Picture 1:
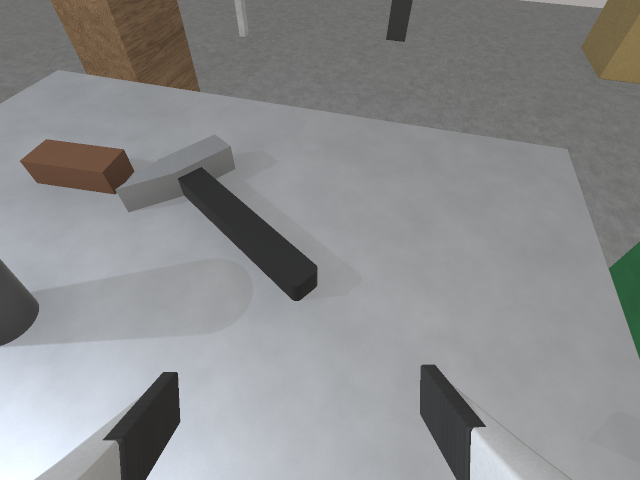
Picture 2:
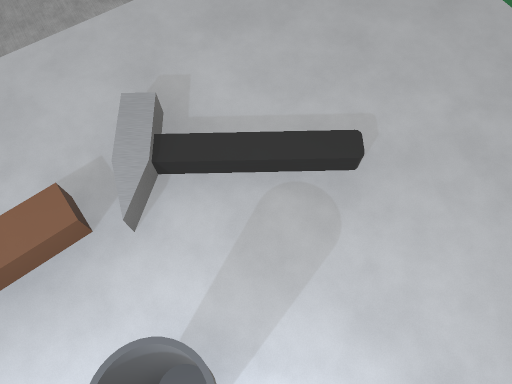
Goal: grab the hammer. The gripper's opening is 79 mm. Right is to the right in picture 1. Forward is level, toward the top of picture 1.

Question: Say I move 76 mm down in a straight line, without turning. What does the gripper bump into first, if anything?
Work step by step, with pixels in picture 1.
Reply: Path of the gripper's tip: (301, 393) to (304, 439)
Height above the table: 124 mm to 48 mm
Nothing is in the way.
Answer: Nothing
